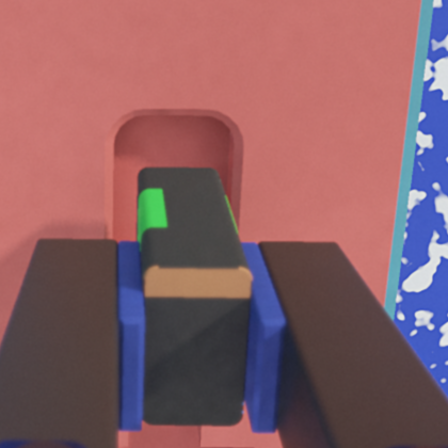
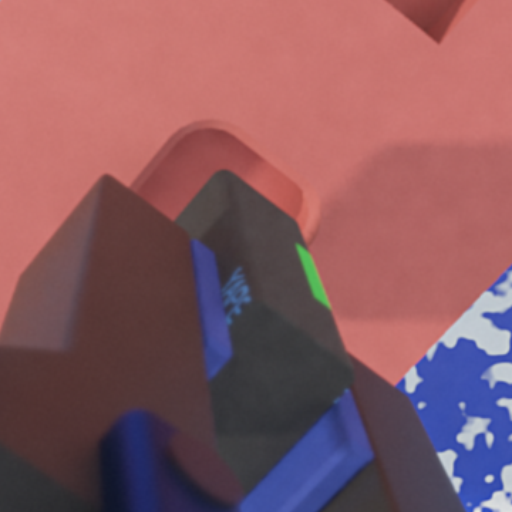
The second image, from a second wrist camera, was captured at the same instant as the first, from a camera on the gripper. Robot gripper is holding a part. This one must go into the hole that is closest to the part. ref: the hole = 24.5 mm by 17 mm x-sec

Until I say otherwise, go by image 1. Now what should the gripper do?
It's lined up and straight, so push it straight in.
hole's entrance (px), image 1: (172, 201)
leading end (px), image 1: (176, 231)
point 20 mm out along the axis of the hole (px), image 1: (183, 255)
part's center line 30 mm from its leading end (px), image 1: (192, 335)
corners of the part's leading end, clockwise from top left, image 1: (137, 166), (219, 167), (213, 294), (134, 293)
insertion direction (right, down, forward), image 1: [0.01, -0.35, 0.94]
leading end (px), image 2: (205, 263)
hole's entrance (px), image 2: (192, 248)
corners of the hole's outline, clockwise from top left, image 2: (203, 114), (327, 210), (181, 373), (61, 286)
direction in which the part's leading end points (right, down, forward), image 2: [0.02, -0.35, 0.94]
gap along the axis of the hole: 8 mm
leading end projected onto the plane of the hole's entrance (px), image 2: (201, 237)
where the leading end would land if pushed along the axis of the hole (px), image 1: (172, 211)
